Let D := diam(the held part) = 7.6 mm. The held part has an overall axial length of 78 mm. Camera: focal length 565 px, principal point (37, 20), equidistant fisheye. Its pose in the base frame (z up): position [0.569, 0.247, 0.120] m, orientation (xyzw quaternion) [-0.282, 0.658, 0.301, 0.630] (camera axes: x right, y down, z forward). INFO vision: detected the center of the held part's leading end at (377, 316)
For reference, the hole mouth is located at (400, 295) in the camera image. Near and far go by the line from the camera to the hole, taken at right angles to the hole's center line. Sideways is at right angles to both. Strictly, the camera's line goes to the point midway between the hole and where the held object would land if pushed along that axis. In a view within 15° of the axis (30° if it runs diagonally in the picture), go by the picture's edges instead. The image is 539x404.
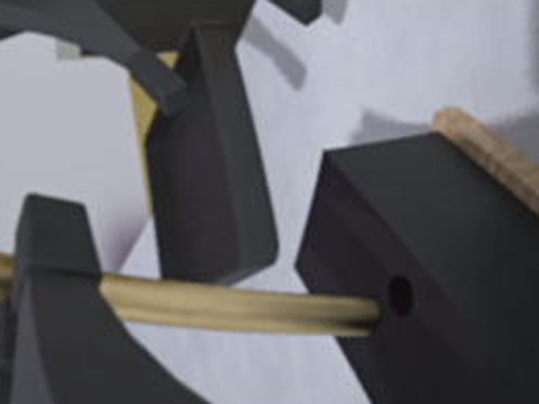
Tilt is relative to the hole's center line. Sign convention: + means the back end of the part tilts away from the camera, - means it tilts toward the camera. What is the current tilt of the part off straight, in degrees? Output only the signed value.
-10

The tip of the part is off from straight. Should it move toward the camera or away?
toward

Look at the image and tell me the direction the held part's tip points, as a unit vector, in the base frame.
[-0.20, 0.19, -0.96]

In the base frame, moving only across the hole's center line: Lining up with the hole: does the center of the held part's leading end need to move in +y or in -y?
+y

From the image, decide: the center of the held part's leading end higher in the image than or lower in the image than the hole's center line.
lower

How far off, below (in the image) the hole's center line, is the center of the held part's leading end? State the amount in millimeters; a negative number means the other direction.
2.6

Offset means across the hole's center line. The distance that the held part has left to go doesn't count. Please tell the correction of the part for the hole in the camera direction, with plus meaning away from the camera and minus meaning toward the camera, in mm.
+2.2 mm

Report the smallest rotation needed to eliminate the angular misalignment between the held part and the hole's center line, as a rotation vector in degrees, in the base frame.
[-11, -11, 0]

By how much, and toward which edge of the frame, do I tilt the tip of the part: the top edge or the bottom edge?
12° toward the top edge

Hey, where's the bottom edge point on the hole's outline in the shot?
(404, 316)

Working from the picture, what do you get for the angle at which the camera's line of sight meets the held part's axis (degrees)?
49

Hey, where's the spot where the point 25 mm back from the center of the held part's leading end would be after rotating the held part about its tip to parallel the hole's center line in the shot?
(259, 345)

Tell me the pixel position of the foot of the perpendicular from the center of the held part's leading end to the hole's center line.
(369, 304)

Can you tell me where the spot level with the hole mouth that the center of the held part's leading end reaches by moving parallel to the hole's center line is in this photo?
(409, 306)

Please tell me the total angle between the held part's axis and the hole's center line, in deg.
16
